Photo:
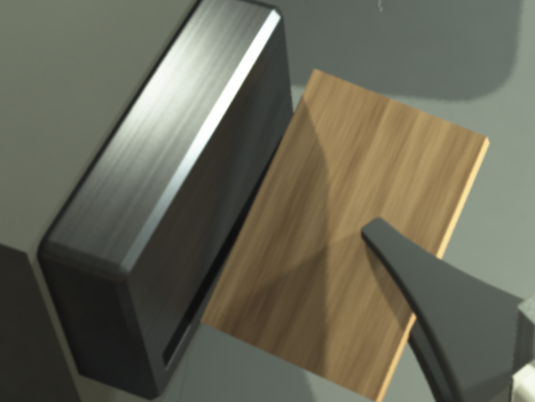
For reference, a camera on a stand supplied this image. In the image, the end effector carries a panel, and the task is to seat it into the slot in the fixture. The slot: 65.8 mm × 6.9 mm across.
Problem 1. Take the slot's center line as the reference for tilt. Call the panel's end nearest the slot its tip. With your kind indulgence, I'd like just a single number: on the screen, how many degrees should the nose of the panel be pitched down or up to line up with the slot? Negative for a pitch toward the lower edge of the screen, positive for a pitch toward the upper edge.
-5°
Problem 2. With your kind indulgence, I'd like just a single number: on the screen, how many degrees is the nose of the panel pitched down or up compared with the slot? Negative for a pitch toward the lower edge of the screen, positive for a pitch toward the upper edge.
+5°
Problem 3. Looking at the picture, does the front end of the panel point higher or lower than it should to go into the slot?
higher
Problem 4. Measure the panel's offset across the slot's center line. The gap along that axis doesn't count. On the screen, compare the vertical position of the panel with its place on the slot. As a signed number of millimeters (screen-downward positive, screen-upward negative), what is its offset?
-14 mm
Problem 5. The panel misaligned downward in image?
No
